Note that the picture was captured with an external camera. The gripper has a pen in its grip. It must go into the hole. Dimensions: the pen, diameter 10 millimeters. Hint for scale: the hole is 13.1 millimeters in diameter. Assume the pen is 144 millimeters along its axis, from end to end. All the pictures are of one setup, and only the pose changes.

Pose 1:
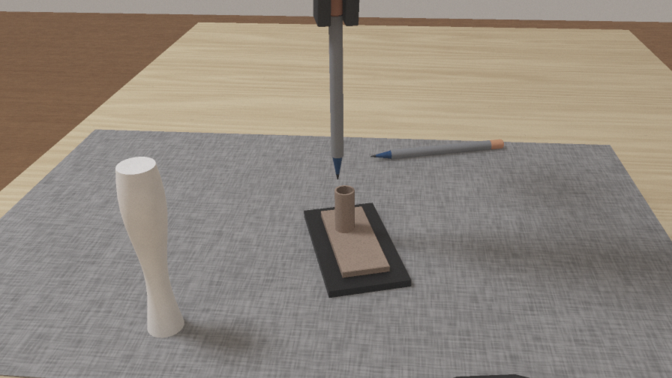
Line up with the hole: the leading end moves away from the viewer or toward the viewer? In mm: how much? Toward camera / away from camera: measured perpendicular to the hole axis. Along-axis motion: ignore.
2.4 mm toward
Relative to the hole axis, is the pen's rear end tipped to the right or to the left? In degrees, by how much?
0°
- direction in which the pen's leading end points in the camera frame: [0.01, 0.87, 0.49]

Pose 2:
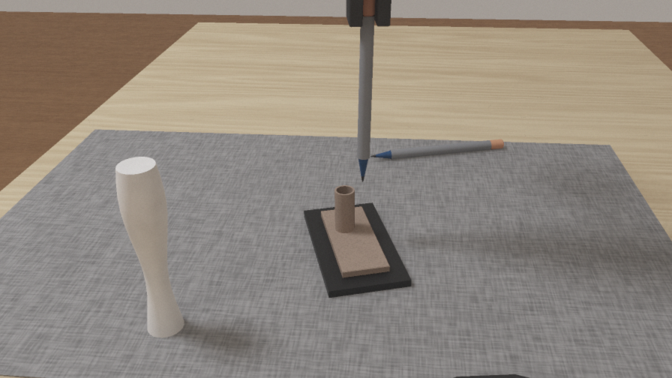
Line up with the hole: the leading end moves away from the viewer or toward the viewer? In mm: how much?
1.3 mm toward
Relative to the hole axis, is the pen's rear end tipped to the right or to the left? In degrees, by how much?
1° right
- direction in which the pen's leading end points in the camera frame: [-0.01, 0.89, 0.45]

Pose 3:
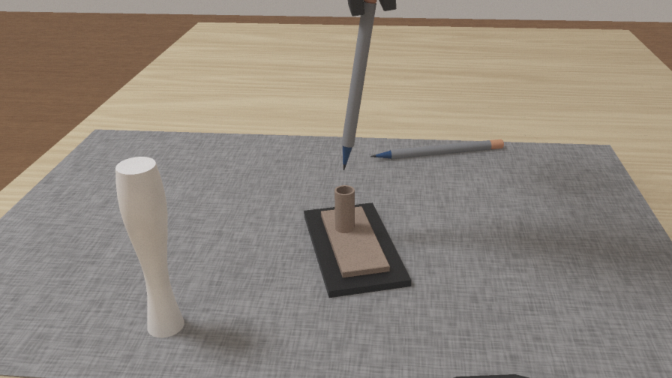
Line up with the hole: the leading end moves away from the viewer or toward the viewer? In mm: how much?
5.1 mm toward
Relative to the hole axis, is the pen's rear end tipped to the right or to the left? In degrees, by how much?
9° right
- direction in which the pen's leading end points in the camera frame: [-0.14, 0.91, 0.40]
